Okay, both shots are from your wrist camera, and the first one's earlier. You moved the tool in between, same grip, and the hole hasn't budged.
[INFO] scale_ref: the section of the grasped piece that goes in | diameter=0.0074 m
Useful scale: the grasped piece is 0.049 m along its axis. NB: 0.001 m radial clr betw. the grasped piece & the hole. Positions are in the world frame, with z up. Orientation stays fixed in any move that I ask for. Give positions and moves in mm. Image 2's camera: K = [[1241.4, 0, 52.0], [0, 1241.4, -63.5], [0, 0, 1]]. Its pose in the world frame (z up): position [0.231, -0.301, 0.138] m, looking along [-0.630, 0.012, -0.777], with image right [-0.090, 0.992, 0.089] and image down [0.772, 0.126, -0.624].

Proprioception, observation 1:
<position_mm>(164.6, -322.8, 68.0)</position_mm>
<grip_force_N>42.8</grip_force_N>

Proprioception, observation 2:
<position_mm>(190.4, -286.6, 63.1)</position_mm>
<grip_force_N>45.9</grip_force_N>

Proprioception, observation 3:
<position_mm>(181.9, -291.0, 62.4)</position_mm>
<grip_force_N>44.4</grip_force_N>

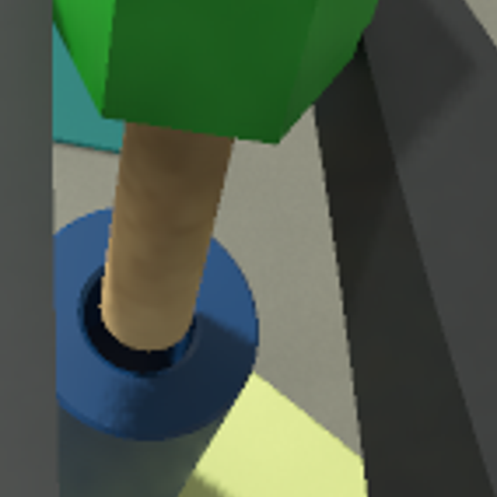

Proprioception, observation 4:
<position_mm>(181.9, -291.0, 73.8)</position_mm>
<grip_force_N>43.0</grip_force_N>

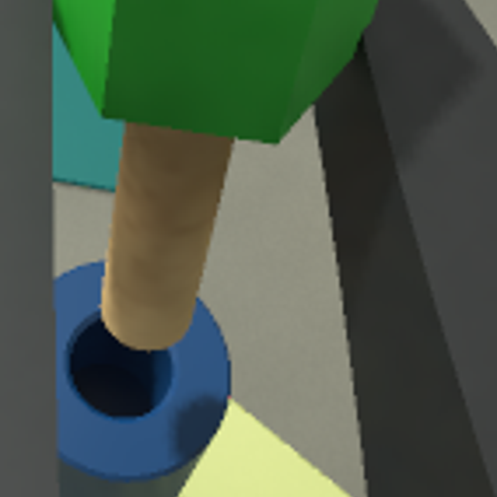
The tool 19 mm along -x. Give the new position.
(162.9, -291.0, 73.8)
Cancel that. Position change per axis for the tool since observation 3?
(0.0, 0.0, 11.4)
